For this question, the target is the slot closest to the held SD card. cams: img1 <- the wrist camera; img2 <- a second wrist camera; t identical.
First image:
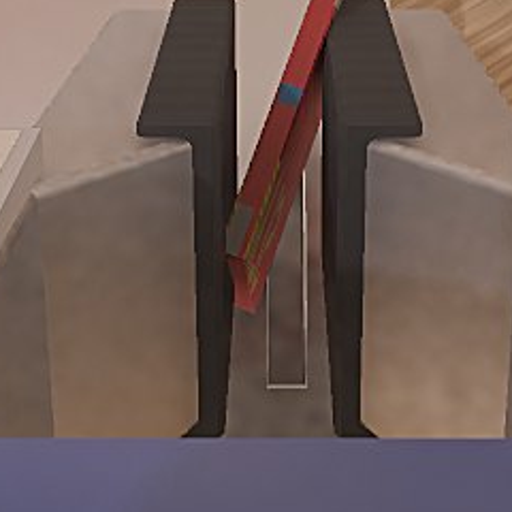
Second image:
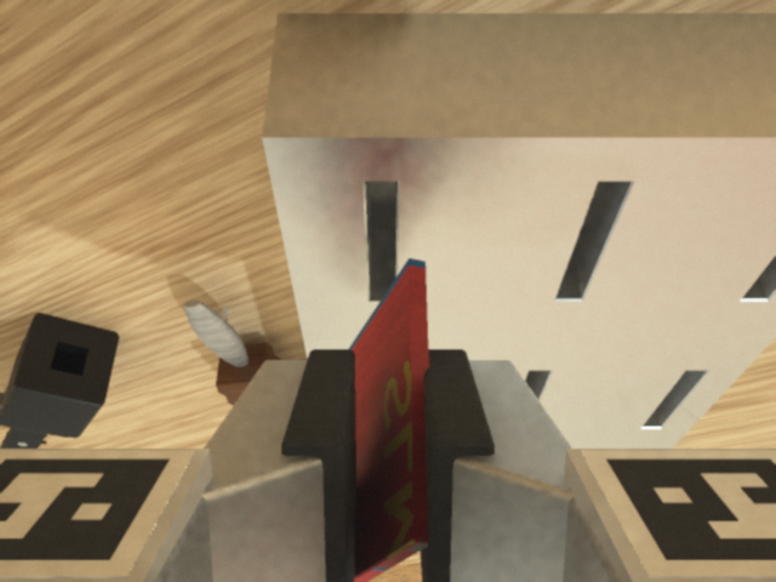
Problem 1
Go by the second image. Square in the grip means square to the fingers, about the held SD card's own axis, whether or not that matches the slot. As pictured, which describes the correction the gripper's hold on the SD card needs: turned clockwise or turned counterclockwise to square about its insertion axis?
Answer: It needs to be turned counterclockwise.
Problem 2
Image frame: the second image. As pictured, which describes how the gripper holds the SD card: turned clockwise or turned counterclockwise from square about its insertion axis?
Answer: It's held turned clockwise from square.
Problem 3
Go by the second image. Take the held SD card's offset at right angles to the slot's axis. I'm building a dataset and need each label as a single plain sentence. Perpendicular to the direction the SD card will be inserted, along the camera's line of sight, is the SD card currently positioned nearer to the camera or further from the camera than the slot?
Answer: It is positioned further from the camera.
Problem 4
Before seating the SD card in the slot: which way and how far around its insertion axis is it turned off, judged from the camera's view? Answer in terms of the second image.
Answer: clockwise 20°
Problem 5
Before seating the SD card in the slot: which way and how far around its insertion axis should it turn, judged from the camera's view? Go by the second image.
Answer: counterclockwise 20°
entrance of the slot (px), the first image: [286, 252]
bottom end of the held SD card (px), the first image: [285, 193]
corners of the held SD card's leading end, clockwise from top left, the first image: [313, 84], [331, 90], [254, 314], [234, 306]
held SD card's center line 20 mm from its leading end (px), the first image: [286, 142]
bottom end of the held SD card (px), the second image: [383, 308]
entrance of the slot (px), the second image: [382, 248]
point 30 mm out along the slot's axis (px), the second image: [380, 479]
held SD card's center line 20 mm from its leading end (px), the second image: [382, 458]
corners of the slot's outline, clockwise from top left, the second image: [365, 182], [397, 182], [395, 300], [369, 300]
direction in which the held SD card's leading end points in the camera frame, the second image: [0.00, -0.85, 0.53]
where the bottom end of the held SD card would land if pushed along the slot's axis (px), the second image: [383, 269]
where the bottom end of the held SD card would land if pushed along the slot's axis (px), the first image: [285, 205]
